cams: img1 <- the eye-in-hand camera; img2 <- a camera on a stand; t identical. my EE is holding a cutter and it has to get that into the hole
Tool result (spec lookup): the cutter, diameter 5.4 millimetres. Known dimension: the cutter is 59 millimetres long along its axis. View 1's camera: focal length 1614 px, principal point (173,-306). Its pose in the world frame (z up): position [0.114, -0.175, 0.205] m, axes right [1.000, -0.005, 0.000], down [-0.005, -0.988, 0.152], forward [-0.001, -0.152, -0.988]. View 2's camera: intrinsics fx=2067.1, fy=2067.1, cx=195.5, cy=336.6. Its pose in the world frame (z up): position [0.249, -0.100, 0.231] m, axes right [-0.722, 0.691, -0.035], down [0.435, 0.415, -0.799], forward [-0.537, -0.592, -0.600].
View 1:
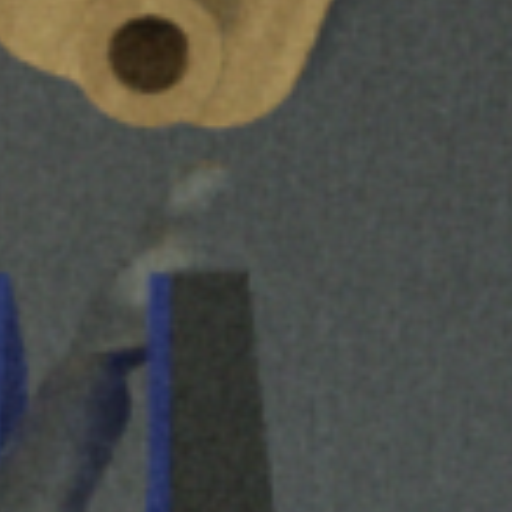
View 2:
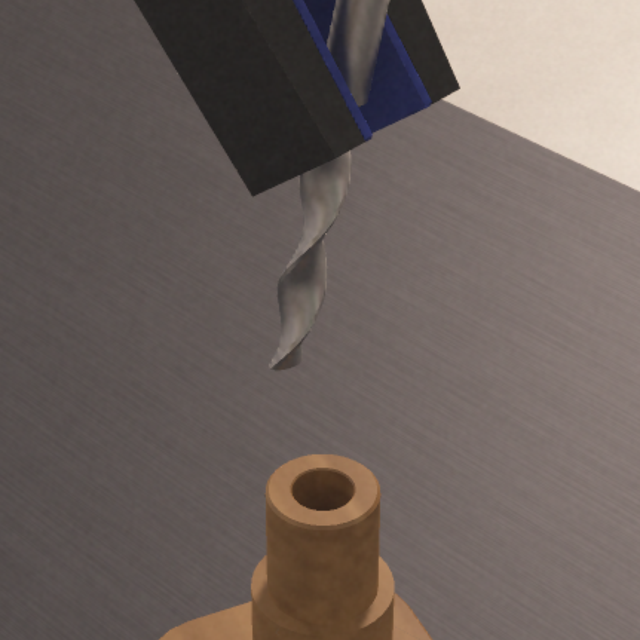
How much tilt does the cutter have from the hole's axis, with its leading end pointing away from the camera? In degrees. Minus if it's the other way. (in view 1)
+3

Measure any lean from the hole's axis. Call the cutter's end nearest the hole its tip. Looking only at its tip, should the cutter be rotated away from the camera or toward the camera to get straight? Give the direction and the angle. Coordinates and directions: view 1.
Toward the camera, 3°

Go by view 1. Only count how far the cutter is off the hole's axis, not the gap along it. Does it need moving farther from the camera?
No.

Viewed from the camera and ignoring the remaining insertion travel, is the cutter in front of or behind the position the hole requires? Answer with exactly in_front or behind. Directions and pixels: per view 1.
behind

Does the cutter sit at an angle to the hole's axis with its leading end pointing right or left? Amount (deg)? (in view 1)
13 degrees right

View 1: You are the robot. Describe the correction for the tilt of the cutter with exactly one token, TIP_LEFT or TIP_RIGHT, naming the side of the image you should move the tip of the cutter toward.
TIP_LEFT
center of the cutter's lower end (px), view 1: (203,175)
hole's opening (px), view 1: (150,55)
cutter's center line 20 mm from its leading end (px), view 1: (141,294)
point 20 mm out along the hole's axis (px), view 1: (146,150)
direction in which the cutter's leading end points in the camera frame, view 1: [0.22, -0.10, 0.97]
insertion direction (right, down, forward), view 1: [0.00, -0.15, 0.99]
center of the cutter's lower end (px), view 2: (286,362)
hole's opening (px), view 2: (322,489)
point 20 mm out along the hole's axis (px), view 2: (323,357)
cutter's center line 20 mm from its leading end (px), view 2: (319,206)
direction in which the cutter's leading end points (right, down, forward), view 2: [-0.16, 0.85, 0.49]
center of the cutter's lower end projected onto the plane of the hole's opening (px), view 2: (287,500)
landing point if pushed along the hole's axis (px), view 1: (198,72)
